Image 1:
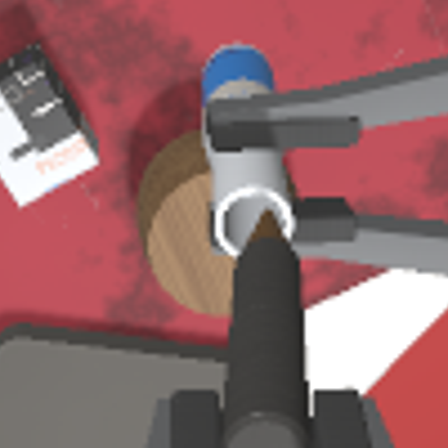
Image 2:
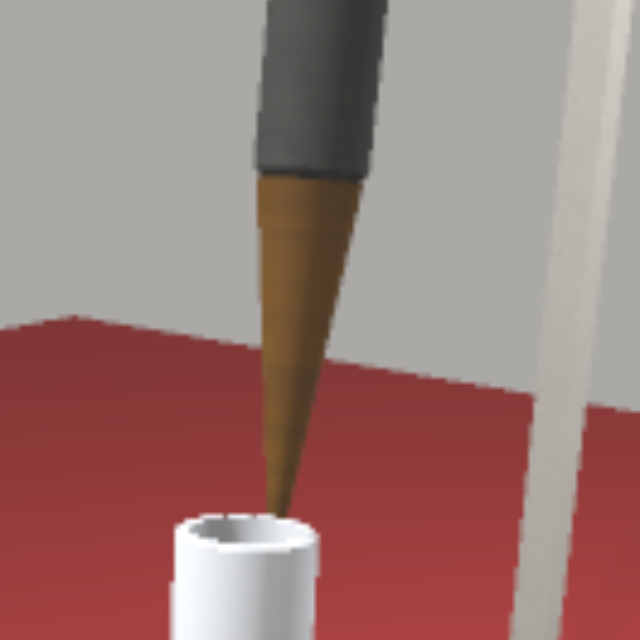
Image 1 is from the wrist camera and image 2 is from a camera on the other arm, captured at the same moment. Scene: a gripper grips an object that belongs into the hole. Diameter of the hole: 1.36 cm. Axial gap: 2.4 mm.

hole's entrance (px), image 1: x=253, y=224
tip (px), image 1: x=268, y=213
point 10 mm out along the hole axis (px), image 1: x=255, y=241
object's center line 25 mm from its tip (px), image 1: x=267, y=249
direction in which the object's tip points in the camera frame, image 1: [0.03, -0.37, 0.93]
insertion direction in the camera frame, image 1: [-0.02, -0.43, 0.90]
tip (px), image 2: x=277, y=516
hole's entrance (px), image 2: x=246, y=530
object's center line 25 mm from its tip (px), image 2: x=299, y=287
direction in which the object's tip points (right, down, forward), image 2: [-0.08, 0.96, 0.28]
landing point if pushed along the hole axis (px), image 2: x=276, y=536
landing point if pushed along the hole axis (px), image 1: x=267, y=209
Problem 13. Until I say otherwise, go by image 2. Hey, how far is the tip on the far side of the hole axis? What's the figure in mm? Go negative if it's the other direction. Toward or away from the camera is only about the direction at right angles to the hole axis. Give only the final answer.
-2.7
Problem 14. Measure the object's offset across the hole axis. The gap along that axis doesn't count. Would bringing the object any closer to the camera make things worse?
Yes
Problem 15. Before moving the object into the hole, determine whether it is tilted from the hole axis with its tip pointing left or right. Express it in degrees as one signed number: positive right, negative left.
-3.0
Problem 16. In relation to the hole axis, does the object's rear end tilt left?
no
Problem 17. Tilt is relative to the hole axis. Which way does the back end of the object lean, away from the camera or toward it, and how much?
Away from the camera, 3.0 degrees.
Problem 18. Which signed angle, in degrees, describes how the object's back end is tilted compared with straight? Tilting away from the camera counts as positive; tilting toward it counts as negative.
+3.0°
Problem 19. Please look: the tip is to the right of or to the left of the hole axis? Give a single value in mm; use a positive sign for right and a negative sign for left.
3.4
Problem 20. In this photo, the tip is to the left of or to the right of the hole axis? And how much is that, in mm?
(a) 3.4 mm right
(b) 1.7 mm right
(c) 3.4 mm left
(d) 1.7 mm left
a
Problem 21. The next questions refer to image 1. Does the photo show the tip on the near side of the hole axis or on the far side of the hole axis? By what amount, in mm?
2.9 mm to the near side
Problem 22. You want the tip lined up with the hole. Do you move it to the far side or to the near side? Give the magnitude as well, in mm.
2.9 mm to the far side
